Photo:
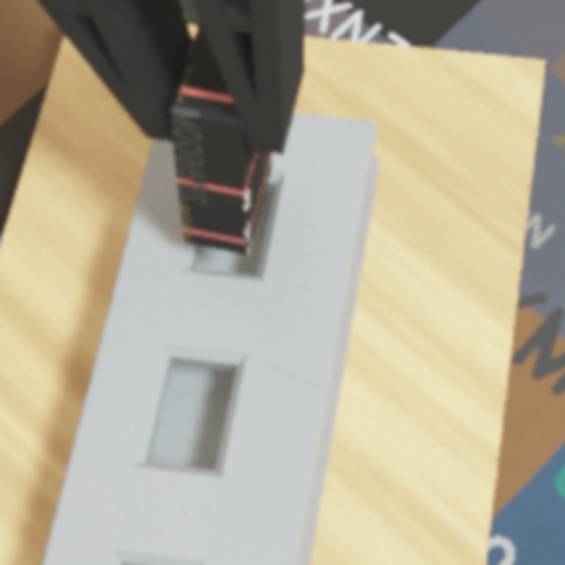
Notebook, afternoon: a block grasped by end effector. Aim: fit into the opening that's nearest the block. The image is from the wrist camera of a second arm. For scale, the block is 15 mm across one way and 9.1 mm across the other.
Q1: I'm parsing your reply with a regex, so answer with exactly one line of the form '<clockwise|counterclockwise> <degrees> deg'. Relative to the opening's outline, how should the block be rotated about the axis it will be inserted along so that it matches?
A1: counterclockwise 2.8 deg

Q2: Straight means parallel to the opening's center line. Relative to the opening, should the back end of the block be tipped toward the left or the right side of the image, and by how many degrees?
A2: Toward the left side, 6.1 degrees

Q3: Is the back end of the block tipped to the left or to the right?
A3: right
